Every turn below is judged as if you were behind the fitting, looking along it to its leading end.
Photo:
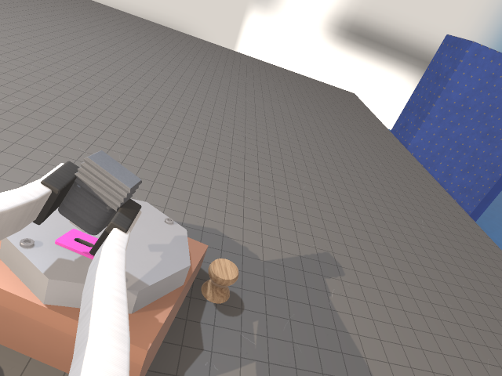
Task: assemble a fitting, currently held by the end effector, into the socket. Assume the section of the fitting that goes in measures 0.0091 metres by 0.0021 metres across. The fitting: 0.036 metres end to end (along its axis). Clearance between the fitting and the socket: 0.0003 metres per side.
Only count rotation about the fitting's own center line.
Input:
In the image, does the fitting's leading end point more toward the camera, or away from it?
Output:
Away

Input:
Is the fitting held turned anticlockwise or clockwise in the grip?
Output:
Clockwise
